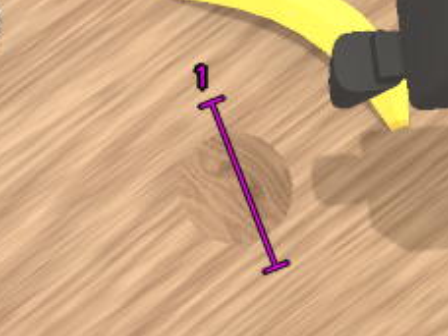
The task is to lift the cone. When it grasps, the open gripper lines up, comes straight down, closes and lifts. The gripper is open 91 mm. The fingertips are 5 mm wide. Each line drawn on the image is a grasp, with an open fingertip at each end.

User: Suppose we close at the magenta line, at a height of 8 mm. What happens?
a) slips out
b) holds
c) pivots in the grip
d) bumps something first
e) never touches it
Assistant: a
